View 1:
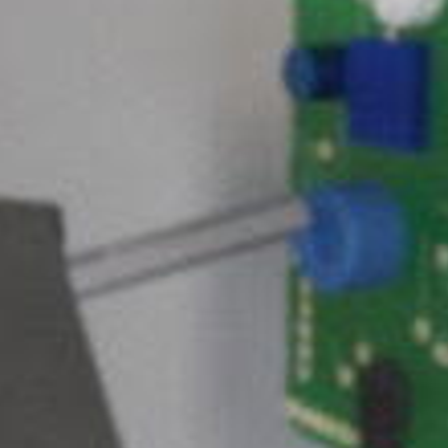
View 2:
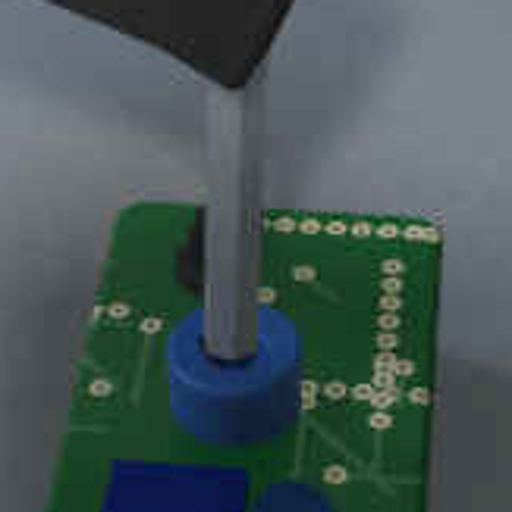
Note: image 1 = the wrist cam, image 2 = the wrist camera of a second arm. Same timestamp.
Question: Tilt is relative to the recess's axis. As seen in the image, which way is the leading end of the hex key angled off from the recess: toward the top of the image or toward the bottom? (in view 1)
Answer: top
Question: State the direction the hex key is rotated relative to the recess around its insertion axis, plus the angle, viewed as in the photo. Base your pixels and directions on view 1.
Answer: clockwise, 16°
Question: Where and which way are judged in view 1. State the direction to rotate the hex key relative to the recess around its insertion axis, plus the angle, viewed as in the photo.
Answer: counterclockwise, 16°
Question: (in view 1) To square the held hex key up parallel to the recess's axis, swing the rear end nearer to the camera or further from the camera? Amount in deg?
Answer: 4° nearer
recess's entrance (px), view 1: (319, 238)
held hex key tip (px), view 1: (299, 212)
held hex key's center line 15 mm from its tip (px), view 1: (164, 252)
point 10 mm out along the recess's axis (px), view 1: (230, 245)
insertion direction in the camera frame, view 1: [0.93, -0.03, 0.36]
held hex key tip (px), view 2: (230, 347)
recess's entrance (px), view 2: (234, 343)
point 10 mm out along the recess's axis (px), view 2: (231, 247)
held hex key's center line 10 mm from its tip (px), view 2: (233, 232)
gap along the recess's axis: 2.4 mm
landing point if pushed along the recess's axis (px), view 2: (230, 368)
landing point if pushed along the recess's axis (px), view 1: (319, 210)
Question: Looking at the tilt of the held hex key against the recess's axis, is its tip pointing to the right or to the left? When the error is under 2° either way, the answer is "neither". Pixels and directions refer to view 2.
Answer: left
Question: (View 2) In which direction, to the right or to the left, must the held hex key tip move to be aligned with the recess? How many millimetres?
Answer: 0.4 mm right
